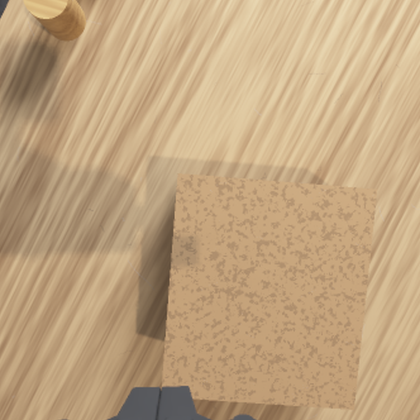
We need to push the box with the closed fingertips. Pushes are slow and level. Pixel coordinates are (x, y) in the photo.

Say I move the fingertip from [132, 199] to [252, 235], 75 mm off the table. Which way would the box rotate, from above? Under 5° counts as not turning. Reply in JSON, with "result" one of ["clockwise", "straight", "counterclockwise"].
{"result": "clockwise"}

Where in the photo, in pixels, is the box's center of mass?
[257, 277]

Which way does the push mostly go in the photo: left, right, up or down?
right
